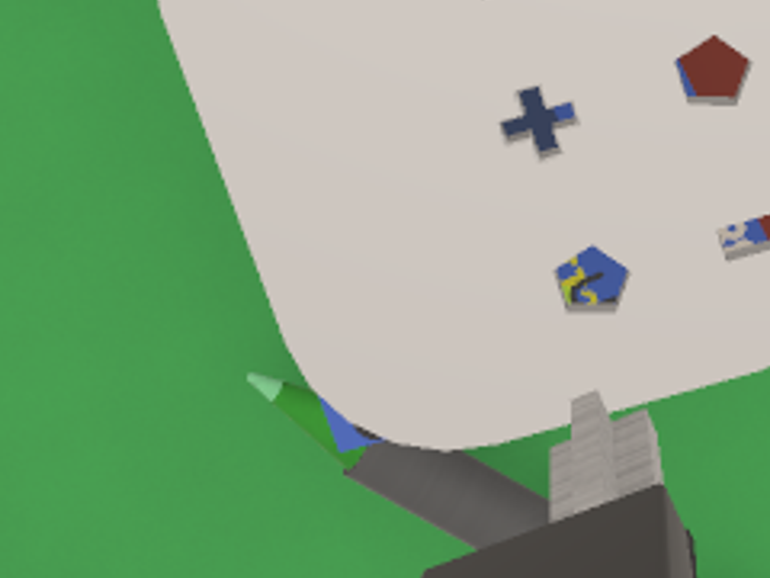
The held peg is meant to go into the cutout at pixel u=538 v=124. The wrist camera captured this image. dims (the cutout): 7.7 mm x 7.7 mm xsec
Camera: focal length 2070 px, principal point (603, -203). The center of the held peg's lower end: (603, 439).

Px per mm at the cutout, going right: 9.8
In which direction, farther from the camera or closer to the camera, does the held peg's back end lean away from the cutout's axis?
Closer
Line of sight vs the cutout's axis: 22°
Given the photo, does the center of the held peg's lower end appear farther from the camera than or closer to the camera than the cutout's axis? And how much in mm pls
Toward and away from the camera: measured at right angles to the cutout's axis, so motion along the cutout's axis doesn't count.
Closer, 2.3 mm
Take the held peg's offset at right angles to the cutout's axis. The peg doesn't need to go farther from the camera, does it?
Yes, it does.
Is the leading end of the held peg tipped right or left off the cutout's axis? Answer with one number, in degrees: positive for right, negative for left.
-1
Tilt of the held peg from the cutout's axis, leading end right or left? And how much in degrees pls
Left, 1°
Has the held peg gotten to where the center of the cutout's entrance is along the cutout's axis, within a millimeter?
No
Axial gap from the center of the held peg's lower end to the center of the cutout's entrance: 63.6 mm
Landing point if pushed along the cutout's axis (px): (602, 105)
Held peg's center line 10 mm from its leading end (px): (607, 499)
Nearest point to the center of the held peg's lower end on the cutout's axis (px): (512, 465)
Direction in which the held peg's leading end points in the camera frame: [-0.03, -0.10, 0.99]
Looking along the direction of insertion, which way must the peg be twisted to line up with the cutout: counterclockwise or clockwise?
clockwise
